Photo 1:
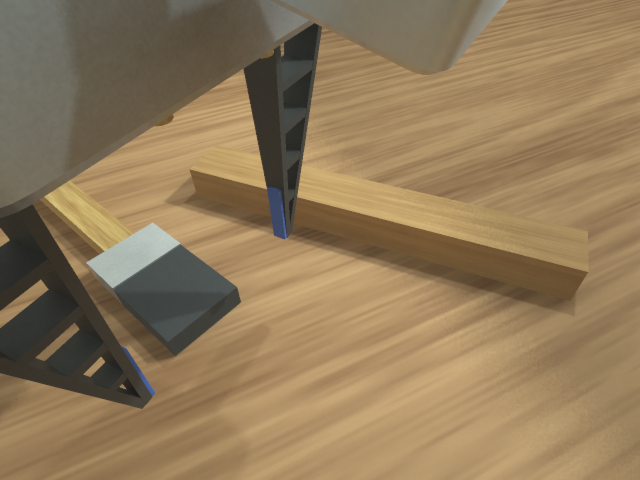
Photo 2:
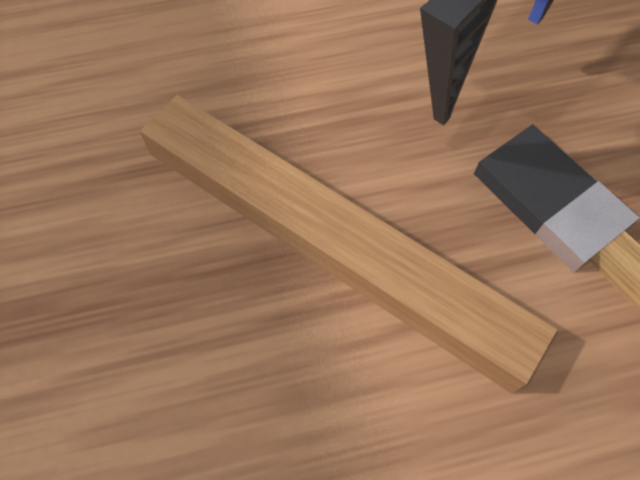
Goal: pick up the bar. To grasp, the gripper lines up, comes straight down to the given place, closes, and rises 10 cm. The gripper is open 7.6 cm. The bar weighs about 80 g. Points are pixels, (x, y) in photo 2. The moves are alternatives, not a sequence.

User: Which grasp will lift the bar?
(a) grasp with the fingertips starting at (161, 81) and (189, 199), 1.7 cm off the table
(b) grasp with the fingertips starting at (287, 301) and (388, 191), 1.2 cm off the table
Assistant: (b)

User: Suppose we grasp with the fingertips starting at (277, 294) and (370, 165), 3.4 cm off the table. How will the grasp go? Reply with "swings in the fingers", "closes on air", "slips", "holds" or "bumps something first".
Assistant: closes on air

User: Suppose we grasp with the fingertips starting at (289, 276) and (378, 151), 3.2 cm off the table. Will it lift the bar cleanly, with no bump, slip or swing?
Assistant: No.

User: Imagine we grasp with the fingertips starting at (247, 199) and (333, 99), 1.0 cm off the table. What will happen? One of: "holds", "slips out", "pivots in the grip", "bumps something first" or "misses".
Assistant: bumps something first

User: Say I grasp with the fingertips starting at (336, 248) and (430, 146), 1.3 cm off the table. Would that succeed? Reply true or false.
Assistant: false
